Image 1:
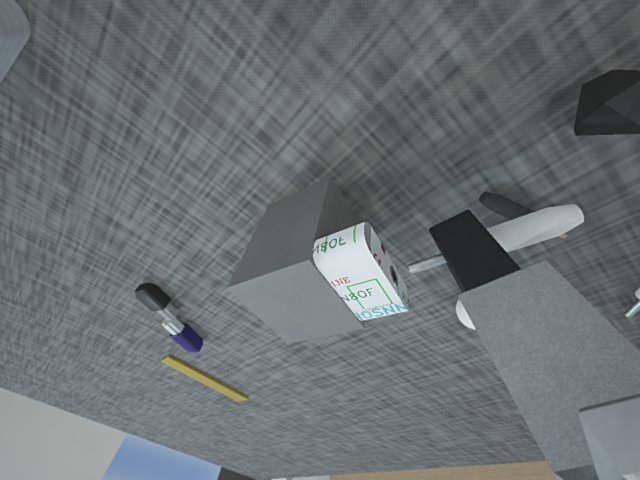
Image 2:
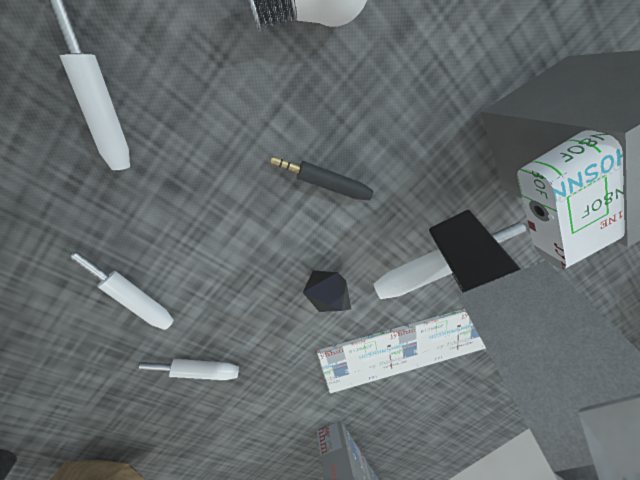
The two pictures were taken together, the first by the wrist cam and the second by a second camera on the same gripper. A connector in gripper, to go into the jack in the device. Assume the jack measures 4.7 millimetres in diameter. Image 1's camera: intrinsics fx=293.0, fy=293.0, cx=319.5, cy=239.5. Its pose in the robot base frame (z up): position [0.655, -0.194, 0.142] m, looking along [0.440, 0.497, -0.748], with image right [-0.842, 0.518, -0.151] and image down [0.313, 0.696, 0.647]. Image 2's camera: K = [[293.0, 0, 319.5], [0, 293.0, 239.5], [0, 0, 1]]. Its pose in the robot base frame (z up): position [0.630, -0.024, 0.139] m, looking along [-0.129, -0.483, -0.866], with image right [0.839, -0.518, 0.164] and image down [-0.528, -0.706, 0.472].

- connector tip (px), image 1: (408, 269)
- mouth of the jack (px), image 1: (393, 275)
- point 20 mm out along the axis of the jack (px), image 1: (443, 262)
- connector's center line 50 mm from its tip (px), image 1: (550, 222)
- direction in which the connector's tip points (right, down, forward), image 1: [-0.87, 0.36, 0.33]
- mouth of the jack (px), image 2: (539, 210)
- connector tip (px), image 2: (523, 225)
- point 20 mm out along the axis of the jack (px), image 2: (487, 240)
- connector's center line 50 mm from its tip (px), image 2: (395, 283)
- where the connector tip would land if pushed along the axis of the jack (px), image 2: (541, 215)
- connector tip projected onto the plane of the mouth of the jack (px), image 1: (392, 274)
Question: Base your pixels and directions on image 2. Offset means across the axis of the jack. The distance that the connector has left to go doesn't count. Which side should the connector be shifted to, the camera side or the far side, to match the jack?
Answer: The camera side, 0.8 mm.
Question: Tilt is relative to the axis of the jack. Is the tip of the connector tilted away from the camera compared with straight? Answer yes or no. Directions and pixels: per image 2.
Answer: no
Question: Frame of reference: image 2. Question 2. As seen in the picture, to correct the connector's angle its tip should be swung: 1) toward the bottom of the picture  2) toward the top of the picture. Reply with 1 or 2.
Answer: 2
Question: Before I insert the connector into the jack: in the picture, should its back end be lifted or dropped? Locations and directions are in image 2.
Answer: Dropped
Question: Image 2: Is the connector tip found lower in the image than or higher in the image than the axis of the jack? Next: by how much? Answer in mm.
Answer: lower, 1.7 mm
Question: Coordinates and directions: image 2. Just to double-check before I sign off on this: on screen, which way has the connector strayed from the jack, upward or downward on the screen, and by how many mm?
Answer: Downward, 1.7 mm
